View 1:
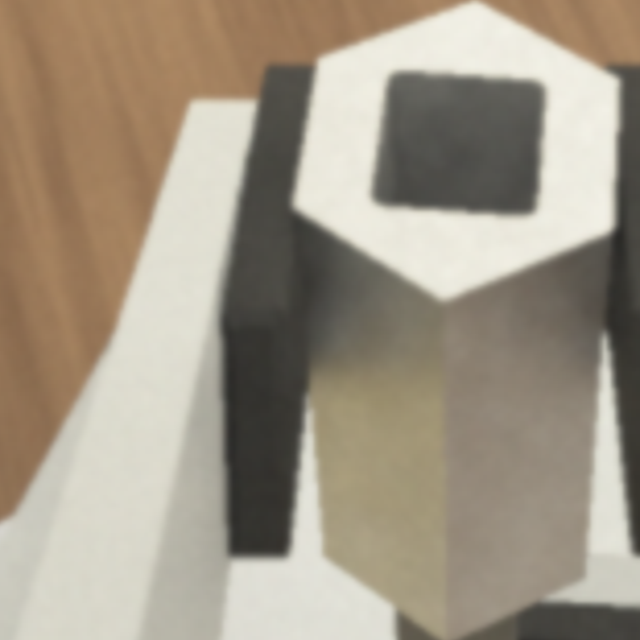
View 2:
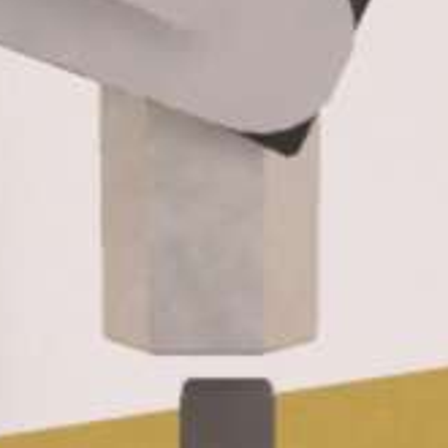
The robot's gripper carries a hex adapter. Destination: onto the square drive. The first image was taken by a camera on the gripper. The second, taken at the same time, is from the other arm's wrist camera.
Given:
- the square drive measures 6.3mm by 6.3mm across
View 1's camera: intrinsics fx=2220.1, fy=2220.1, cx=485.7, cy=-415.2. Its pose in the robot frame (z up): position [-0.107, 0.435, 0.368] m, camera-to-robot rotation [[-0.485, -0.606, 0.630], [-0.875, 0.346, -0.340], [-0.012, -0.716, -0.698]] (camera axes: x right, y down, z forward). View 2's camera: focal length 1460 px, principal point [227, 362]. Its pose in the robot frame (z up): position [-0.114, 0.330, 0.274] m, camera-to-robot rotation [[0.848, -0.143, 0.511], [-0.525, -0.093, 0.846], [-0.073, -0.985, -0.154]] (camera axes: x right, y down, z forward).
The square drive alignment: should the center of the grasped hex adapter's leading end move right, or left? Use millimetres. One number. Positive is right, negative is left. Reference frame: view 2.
1.2

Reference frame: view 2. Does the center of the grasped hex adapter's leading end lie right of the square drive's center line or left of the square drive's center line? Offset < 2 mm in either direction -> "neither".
neither

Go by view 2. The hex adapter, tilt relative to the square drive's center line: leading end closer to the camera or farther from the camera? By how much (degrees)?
0.0°

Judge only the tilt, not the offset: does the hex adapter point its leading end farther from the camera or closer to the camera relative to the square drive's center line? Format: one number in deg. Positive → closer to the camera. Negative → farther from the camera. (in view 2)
0.0

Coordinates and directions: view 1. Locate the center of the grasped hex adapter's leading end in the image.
[460, 498]

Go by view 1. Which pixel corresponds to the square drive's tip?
[459, 505]

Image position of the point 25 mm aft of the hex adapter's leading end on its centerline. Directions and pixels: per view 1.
[460, 199]

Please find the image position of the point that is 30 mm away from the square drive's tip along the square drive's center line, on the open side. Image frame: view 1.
[458, 147]

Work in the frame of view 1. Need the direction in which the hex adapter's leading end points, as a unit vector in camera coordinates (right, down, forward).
[-0.01, 0.76, 0.64]

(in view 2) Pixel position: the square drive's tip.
[227, 384]

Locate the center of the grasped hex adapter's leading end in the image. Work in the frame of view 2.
[210, 340]

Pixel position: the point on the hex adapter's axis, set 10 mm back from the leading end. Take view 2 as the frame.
[209, 191]

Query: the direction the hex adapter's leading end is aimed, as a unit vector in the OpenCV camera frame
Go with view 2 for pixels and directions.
[0.00, 0.99, 0.17]

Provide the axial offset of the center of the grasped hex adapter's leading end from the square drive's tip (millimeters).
3.0 mm

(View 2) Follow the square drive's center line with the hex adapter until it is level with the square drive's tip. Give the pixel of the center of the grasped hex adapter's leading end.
[210, 384]

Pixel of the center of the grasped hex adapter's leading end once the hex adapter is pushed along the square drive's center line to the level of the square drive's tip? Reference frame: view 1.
[460, 528]

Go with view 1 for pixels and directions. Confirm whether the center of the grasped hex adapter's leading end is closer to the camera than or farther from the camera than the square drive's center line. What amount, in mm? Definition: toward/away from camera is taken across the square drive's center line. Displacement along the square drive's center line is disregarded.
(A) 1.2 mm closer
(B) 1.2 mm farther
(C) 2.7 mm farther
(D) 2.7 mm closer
A
